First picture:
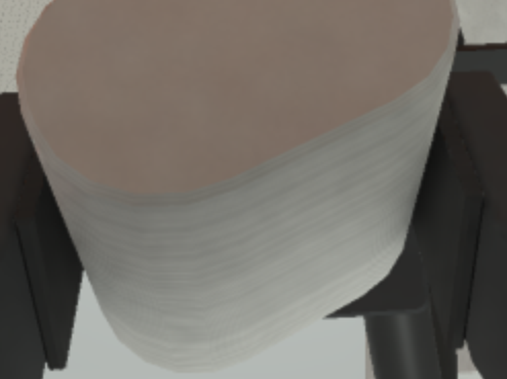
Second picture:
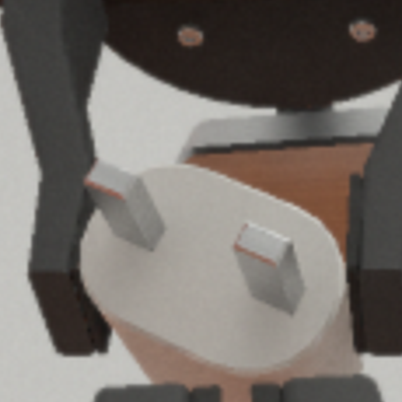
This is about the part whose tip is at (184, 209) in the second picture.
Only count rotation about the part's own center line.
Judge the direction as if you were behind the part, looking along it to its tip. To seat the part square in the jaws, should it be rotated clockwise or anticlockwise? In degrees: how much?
clockwise, 25°

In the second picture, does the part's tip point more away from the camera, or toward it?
toward

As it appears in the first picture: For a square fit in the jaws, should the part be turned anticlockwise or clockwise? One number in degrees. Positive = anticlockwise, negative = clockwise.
-25

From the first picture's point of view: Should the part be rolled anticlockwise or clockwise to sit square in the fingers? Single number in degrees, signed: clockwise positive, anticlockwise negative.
25

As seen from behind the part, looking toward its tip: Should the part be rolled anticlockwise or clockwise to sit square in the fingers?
clockwise
